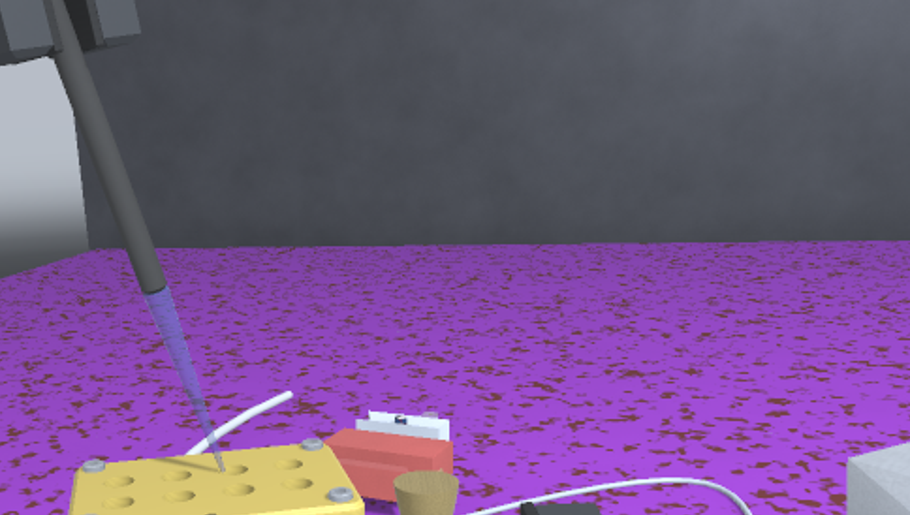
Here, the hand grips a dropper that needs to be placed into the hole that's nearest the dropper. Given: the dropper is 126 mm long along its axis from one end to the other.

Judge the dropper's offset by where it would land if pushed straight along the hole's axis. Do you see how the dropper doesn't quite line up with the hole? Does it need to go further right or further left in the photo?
It needs to go further right.
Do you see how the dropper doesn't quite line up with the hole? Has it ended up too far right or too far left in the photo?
It's ended up too far left.
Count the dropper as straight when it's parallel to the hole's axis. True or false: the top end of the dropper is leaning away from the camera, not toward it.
False
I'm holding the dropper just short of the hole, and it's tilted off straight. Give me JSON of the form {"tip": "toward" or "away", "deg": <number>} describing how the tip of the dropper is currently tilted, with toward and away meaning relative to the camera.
{"tip": "away", "deg": 6.2}
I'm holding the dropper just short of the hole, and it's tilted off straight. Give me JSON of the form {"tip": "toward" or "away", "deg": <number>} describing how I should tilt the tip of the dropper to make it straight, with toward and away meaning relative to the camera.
{"tip": "toward", "deg": 6.2}
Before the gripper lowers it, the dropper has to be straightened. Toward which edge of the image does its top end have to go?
Right
